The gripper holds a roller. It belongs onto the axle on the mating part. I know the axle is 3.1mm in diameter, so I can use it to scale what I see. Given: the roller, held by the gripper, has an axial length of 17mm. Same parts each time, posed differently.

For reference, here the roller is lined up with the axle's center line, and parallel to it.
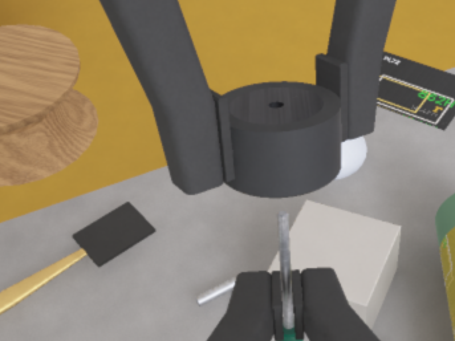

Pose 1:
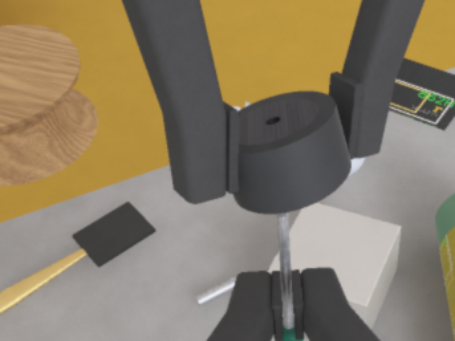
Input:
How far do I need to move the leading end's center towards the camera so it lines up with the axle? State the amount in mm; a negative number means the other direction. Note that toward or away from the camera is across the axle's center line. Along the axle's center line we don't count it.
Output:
-0.3

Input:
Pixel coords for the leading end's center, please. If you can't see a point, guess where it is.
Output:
(292, 180)

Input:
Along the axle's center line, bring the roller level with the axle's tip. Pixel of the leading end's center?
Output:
(294, 212)

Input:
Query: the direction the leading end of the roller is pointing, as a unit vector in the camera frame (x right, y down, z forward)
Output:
[0.27, 0.78, 0.56]

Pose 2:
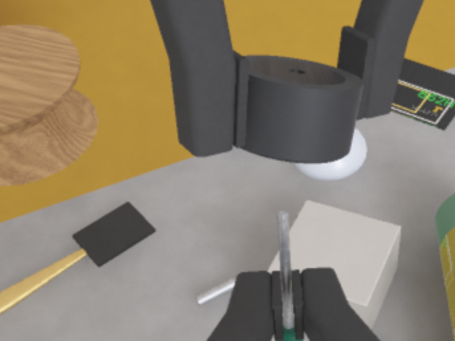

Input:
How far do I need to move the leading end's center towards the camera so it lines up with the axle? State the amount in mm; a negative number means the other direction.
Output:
-2.3

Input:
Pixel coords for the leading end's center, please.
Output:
(286, 142)

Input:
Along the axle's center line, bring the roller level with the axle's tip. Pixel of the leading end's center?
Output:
(290, 216)

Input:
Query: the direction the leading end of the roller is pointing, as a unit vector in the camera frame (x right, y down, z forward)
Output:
[-0.16, 0.88, 0.44]

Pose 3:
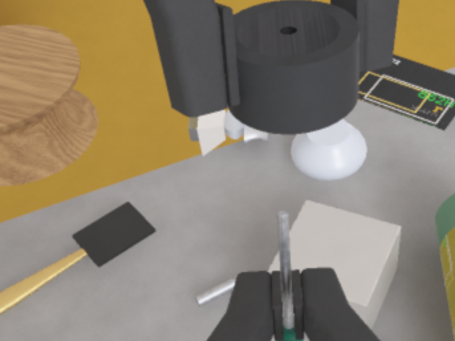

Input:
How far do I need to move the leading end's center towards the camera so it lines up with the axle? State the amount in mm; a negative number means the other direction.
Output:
-1.0

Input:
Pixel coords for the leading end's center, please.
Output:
(292, 98)

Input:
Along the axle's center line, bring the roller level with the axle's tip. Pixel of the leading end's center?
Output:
(297, 214)

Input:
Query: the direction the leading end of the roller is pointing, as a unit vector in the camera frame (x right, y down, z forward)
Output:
[0.05, 0.71, 0.70]

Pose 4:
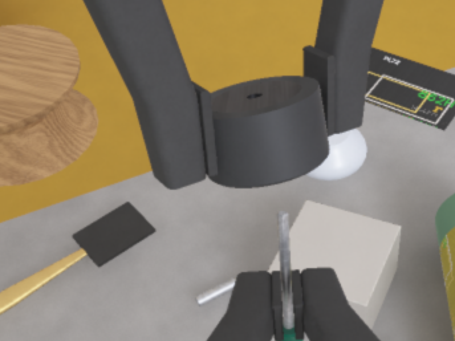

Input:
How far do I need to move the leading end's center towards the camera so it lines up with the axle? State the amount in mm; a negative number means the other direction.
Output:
-1.7

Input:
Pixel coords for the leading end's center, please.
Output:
(268, 163)

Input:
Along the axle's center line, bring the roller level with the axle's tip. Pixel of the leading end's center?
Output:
(272, 216)

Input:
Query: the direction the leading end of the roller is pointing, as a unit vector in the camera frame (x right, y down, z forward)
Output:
[0.18, 0.86, 0.48]

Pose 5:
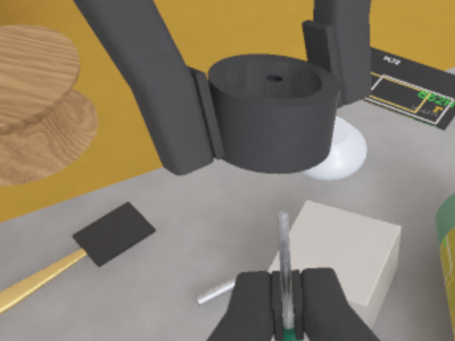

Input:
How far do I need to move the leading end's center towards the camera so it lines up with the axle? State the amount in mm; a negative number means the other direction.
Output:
+0.8

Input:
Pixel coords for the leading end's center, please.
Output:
(268, 144)

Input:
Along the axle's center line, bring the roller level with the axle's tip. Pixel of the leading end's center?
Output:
(272, 211)

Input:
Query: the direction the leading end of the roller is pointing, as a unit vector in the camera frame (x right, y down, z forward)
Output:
[-0.11, 0.80, 0.59]

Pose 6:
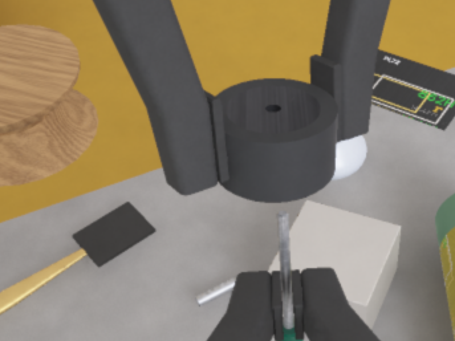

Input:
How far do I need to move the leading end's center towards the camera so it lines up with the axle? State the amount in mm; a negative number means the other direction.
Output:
+1.8

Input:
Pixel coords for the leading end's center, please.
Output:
(274, 168)

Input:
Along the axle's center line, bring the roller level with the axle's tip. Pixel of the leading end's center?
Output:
(277, 209)

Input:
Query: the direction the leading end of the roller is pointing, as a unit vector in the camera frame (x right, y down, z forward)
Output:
[-0.01, 0.75, 0.66]

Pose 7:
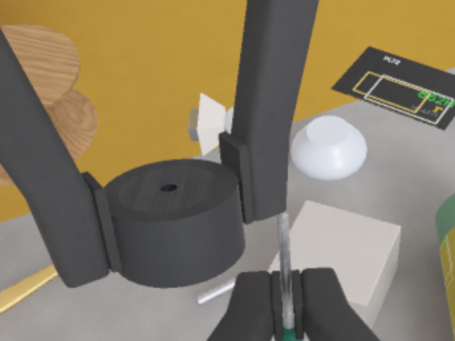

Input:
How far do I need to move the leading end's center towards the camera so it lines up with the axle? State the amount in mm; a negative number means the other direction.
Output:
-17.6

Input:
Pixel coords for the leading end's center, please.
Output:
(180, 252)

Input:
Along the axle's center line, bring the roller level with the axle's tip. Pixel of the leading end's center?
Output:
(182, 260)

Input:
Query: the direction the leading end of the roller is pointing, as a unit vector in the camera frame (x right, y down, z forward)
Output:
[0.06, 0.84, 0.54]
